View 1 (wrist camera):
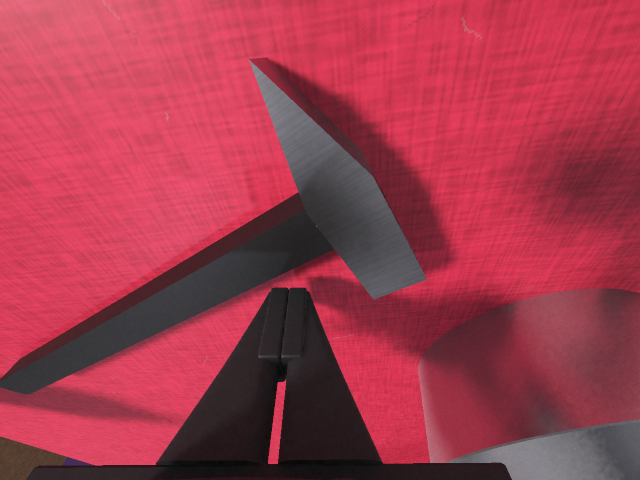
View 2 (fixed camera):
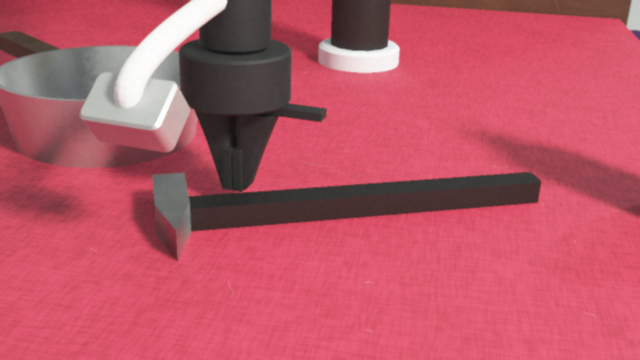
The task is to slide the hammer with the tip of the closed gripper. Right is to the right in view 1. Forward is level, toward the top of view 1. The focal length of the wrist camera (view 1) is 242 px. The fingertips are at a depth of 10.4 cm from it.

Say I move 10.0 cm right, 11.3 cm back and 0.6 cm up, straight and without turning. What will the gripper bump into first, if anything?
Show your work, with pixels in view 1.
Path of the gripper's tip: [290, 301] to [444, 411]
Height above the table: 1.3 cm to 1.9 cm
After 7.6 cm, a finger hits the pan at [459, 470].
Answer: The pan

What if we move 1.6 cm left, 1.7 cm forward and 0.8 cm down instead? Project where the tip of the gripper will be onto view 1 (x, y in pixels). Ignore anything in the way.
[251, 260]

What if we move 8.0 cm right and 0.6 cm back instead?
[471, 310]
